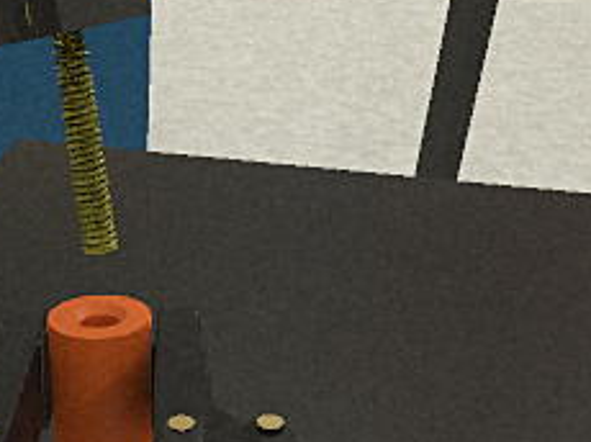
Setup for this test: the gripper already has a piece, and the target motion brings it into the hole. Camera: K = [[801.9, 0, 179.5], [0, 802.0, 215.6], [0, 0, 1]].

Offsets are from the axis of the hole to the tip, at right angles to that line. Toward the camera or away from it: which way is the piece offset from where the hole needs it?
Away
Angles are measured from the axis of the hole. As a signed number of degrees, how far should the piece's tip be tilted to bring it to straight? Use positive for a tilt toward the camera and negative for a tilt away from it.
-3°
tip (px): (101, 249)
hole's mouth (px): (99, 315)
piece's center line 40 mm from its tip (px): (73, 69)
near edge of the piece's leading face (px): (101, 254)
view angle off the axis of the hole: 65 degrees
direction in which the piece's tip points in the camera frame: [0.12, 0.96, 0.27]
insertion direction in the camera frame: [0.00, 0.95, 0.31]
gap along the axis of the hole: 13.7 mm
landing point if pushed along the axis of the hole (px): (103, 305)
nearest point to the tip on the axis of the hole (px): (97, 257)
